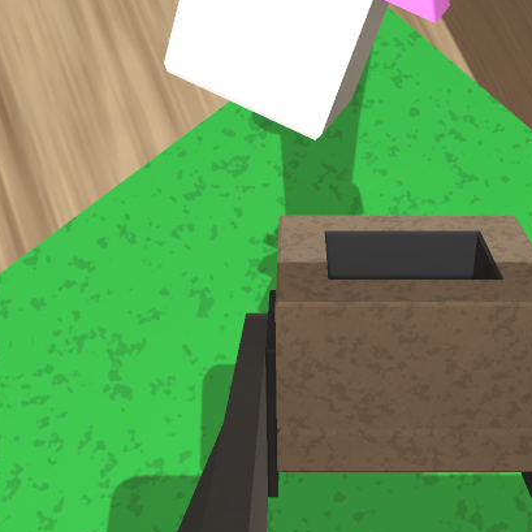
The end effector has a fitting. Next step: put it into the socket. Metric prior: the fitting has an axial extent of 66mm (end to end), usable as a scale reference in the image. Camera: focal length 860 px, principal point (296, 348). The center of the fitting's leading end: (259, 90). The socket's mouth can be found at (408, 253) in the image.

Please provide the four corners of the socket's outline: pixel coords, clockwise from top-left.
(327, 232), (477, 232), (499, 278), (331, 278)
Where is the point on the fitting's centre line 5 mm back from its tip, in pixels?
(273, 48)
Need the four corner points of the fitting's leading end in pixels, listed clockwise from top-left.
(167, 71), (210, 45), (343, 106), (315, 140)
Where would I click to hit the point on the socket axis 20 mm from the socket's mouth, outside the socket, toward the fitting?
(420, 88)
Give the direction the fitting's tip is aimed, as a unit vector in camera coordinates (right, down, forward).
[-0.32, 0.74, 0.59]
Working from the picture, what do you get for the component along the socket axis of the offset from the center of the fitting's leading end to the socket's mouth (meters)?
0.0191 m
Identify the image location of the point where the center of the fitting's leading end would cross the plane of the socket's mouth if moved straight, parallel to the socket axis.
(262, 245)
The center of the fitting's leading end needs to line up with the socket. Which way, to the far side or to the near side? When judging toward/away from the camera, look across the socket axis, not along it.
near side
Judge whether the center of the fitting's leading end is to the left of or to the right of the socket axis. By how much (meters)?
left, 0.0181 m
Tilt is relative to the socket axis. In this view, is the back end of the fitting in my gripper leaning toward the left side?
No
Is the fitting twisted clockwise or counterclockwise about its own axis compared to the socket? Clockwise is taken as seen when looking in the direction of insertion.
clockwise
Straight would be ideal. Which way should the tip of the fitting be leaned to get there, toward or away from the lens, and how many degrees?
Toward the lens, 7°
